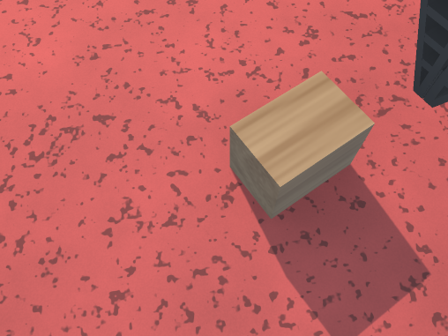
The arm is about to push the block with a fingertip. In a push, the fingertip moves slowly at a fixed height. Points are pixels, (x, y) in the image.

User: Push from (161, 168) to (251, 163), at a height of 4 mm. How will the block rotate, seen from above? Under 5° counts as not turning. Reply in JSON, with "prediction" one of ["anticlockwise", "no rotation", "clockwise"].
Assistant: {"prediction": "no rotation"}

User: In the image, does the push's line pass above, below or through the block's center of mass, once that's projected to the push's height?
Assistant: Through it

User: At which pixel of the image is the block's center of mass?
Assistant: (295, 146)
